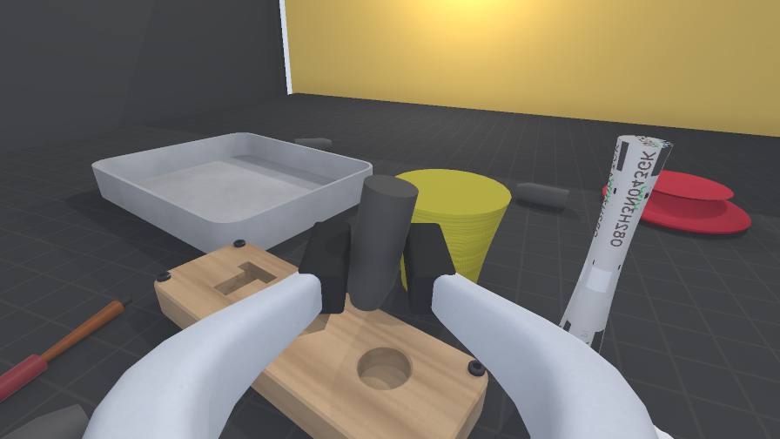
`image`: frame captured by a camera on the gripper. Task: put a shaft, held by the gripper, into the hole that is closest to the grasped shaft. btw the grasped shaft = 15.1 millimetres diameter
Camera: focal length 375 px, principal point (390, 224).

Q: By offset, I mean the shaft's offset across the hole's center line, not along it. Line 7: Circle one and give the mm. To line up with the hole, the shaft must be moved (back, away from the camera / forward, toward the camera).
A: Back, away from the camera, 1.3 mm
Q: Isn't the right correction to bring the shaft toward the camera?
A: No
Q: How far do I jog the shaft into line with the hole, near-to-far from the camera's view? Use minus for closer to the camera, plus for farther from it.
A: +1.3 mm
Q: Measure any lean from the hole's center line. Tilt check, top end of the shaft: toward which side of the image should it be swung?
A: Left
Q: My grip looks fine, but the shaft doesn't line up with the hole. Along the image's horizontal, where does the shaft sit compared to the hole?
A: To the left of it.
